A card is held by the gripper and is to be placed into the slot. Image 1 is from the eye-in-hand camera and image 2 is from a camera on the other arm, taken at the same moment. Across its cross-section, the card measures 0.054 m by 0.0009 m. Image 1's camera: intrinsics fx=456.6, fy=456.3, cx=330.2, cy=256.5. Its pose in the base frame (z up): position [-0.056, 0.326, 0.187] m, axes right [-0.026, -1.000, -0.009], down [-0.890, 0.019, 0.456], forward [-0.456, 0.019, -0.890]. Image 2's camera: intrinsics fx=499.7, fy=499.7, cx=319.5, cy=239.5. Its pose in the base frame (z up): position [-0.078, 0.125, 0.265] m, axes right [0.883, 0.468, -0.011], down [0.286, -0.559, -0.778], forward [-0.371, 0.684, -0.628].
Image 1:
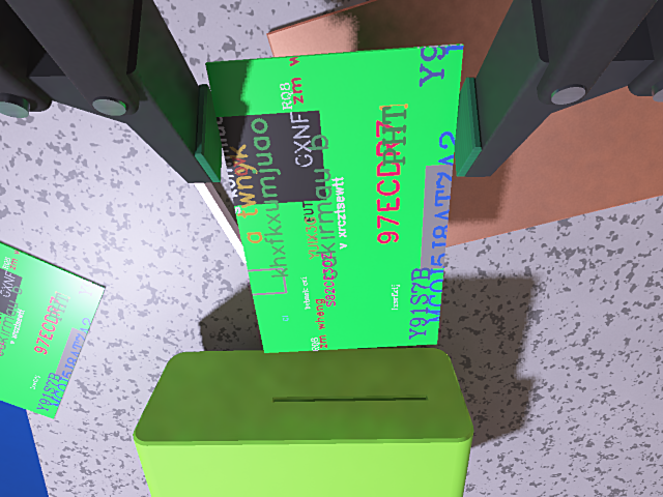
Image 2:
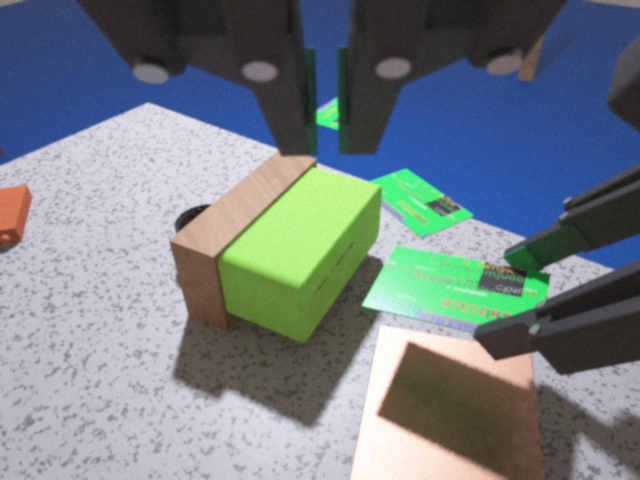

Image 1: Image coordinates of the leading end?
[350, 347]

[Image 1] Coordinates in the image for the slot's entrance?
[349, 398]

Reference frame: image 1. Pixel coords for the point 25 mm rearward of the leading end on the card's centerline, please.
[346, 284]

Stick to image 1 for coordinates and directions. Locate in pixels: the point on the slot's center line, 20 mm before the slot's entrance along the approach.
[349, 354]

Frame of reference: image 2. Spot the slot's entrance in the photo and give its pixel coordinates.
[334, 268]

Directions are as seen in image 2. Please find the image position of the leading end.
[380, 273]

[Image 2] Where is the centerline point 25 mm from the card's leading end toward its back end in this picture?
[423, 283]

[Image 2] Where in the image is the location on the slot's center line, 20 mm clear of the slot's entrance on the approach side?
[365, 278]

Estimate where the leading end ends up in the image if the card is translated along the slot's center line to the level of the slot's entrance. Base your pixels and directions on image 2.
[334, 258]

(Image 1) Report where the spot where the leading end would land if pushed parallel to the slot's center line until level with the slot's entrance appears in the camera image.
[350, 415]

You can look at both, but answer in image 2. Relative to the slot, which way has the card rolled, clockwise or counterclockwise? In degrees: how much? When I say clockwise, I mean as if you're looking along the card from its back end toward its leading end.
1° counterclockwise

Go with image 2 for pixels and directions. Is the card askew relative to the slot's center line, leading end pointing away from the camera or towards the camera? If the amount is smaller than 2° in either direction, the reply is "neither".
Away

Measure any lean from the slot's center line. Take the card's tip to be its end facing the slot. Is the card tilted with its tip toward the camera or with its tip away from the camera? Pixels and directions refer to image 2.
It's tilted 3° with its tip away from the camera.

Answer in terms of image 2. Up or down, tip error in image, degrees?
Down 6°

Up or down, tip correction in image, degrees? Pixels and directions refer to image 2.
Up 6°

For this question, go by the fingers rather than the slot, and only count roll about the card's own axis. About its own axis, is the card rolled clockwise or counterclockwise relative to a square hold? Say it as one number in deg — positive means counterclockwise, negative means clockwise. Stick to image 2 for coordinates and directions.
1

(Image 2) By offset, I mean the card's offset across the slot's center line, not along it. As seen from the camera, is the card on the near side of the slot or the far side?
near

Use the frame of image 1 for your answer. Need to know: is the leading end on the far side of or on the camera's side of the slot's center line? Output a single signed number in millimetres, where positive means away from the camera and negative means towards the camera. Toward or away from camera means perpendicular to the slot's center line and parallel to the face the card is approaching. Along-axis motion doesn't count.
-7.8
